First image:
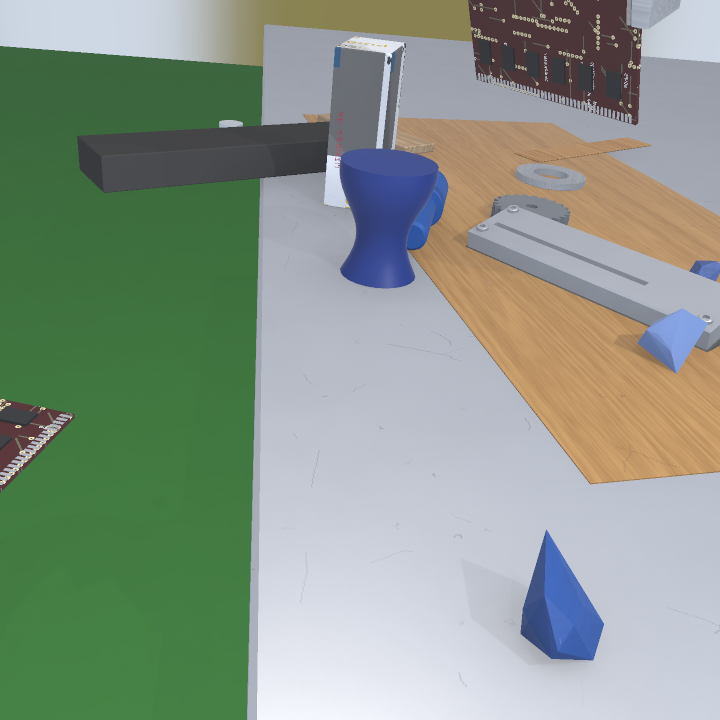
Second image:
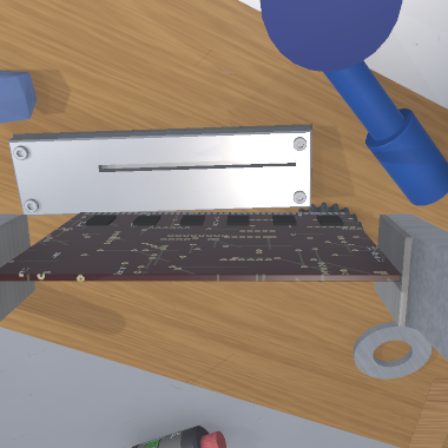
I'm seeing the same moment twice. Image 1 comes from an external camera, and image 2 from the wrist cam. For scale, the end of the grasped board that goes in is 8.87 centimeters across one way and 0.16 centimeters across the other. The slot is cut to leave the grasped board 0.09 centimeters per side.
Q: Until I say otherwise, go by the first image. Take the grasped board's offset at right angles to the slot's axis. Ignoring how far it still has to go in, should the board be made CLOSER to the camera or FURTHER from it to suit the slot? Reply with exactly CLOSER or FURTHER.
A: CLOSER
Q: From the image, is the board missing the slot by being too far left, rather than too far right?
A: Yes
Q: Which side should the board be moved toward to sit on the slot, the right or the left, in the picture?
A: right
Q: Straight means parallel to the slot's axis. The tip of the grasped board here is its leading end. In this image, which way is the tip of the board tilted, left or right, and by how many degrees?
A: Right, 5 degrees
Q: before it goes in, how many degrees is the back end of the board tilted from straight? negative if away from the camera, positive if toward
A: +6°
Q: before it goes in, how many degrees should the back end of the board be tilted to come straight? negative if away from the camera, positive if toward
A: -6°
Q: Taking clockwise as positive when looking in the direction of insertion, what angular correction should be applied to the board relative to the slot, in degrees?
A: -2°
